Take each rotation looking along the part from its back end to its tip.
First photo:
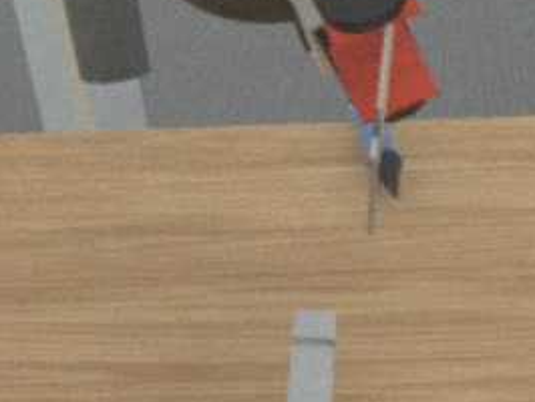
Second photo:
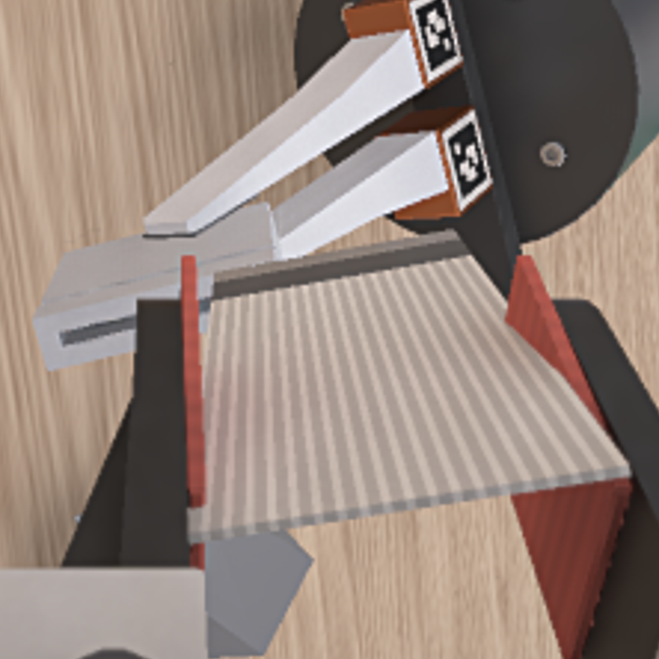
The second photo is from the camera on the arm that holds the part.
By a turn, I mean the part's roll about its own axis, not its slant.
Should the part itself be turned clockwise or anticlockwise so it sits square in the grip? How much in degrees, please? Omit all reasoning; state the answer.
Clockwise, 12°
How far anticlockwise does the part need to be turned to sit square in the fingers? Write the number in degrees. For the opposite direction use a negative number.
-12
